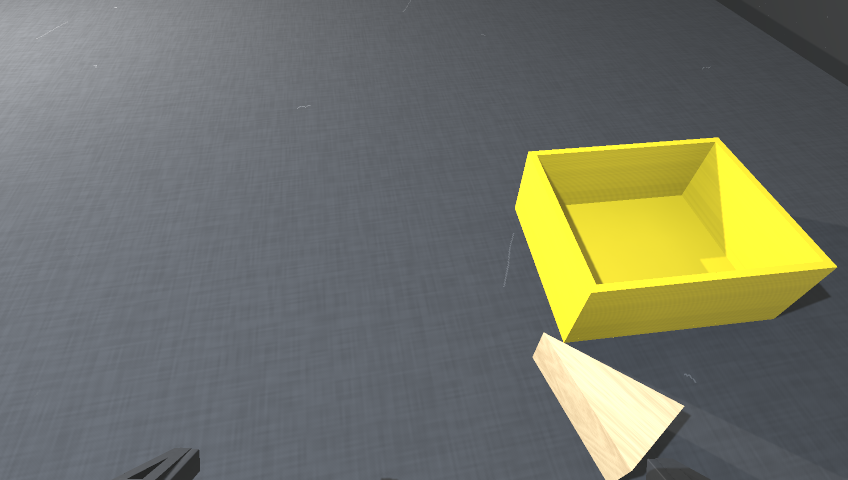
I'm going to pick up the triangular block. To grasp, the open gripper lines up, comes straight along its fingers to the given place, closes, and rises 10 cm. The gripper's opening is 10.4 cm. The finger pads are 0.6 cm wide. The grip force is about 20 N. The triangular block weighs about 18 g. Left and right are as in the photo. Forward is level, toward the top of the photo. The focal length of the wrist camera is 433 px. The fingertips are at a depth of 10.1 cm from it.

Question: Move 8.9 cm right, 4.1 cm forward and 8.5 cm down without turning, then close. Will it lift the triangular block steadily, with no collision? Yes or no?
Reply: Yes
